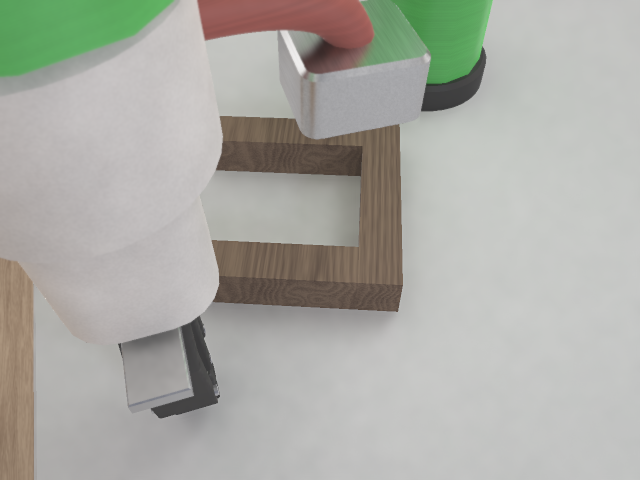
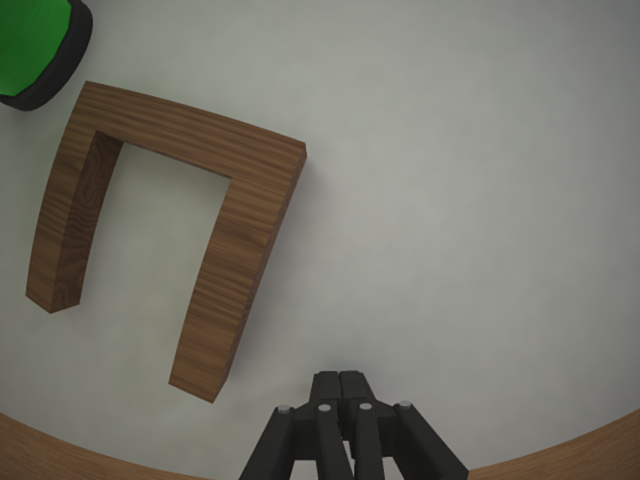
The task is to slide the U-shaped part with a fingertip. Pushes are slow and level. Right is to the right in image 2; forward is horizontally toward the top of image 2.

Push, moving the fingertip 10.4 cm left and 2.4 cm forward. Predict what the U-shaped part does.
It slides, and turns clockwise by about 30° (seen from above).

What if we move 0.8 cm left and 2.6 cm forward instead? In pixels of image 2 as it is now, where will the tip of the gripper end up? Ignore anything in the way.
(323, 342)
